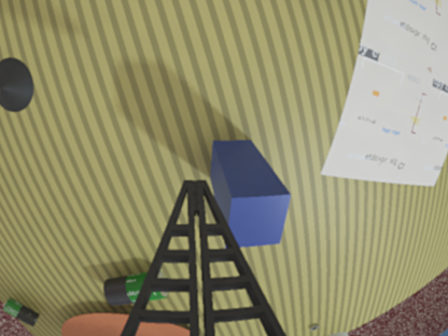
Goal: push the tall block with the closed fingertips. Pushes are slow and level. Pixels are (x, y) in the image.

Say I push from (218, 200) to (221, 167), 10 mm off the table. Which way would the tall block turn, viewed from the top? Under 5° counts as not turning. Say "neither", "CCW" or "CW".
CW
